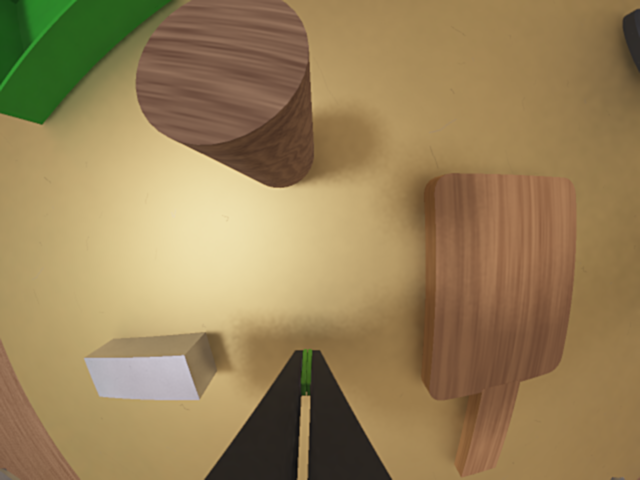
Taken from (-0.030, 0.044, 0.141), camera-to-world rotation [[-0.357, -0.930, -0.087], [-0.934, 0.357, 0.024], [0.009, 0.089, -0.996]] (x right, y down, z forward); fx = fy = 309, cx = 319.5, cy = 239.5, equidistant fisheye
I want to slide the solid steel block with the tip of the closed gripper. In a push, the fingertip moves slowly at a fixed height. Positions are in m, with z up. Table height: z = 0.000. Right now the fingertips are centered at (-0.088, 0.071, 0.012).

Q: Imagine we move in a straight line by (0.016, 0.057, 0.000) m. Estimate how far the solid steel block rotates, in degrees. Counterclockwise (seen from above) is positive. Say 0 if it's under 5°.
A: 0
